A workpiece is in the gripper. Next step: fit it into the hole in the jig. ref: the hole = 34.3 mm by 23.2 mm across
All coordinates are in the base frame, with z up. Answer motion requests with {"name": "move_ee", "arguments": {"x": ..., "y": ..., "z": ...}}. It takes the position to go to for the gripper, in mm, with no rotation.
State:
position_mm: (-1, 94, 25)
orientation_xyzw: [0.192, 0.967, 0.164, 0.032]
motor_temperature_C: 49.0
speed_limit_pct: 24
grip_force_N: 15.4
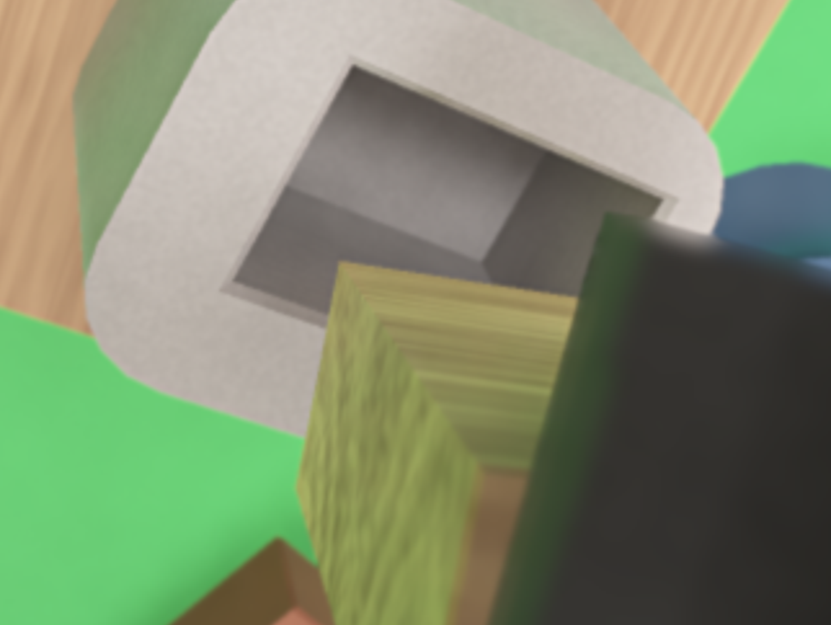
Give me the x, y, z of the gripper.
(-1, 94, 25)
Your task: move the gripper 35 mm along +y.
{"name": "move_ee", "arguments": {"x": -1, "y": 129, "z": 25}}
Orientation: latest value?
[0.192, 0.967, 0.164, 0.032]
